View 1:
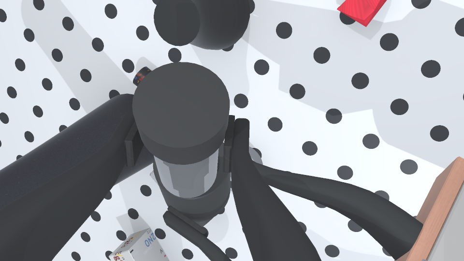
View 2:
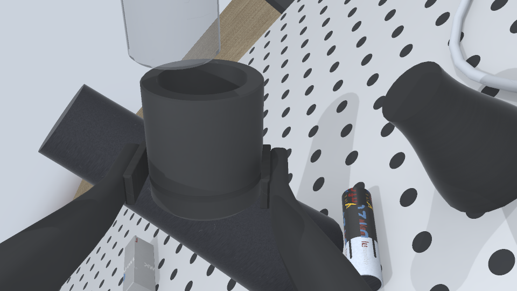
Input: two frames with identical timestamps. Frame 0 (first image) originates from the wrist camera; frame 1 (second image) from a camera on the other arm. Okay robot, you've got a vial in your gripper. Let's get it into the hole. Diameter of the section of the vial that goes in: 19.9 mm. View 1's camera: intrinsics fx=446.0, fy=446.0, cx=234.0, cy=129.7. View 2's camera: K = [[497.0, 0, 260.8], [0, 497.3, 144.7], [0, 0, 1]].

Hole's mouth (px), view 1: (191,162)
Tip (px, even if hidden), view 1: (188,171)
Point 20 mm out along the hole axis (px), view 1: (186,138)
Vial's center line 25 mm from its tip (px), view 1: (185,143)
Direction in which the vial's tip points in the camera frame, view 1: [-0.06, 0.42, 0.91]
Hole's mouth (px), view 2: (202,77)
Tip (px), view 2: (175,53)
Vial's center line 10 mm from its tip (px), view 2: (171,8)
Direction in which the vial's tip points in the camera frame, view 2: [-0.01, 0.85, 0.53]
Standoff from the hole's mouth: 6.6 mm
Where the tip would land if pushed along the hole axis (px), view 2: (177,81)
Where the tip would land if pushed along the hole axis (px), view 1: (189,177)
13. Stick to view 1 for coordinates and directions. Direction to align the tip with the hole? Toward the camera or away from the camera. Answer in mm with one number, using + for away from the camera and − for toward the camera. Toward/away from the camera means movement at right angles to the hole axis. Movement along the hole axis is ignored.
6.0
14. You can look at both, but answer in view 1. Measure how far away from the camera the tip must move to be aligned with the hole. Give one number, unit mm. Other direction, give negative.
6.0
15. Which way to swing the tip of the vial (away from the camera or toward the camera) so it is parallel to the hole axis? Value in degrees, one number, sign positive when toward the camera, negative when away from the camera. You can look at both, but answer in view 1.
3
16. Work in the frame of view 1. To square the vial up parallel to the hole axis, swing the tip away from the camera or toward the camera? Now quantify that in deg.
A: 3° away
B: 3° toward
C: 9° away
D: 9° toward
B
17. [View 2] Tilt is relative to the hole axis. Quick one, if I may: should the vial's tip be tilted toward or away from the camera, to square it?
Toward
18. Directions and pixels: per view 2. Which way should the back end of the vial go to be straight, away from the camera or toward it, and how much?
Away from the camera, 4 degrees.
